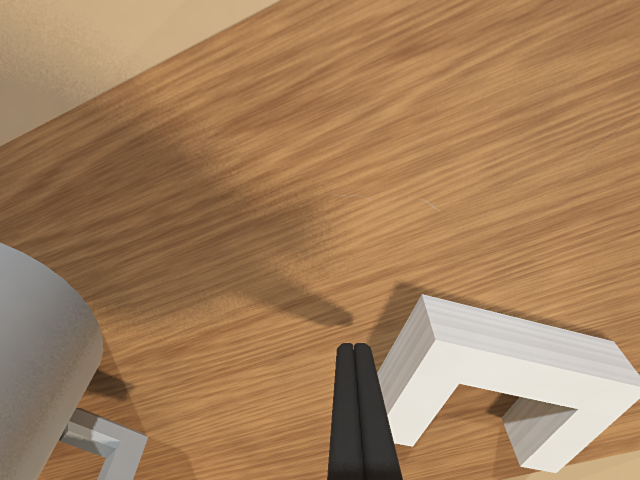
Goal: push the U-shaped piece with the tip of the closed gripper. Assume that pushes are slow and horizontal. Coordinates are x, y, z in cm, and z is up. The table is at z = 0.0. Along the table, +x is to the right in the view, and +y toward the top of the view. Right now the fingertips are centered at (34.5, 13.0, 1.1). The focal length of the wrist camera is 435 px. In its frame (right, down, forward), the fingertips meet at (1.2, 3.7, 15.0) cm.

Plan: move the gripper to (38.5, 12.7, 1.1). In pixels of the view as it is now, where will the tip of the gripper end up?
(467, 354)

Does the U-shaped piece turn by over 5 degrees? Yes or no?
Yes

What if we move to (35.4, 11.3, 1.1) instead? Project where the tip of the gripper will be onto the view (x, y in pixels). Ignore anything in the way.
(377, 379)

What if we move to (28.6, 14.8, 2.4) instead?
(159, 337)

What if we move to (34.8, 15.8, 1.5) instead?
(367, 290)
